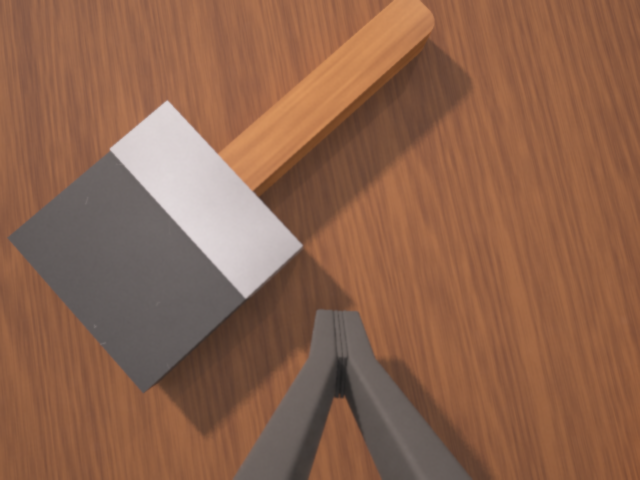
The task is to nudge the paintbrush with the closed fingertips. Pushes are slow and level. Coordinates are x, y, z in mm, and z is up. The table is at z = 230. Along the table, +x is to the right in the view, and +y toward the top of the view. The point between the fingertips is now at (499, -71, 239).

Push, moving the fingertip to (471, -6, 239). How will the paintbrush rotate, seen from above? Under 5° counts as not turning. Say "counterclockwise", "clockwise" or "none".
counterclockwise

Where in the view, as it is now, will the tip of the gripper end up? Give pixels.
(260, 147)

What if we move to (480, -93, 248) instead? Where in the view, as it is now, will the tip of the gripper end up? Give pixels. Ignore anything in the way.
(279, 405)

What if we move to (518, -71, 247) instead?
(397, 332)

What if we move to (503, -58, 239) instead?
(347, 293)
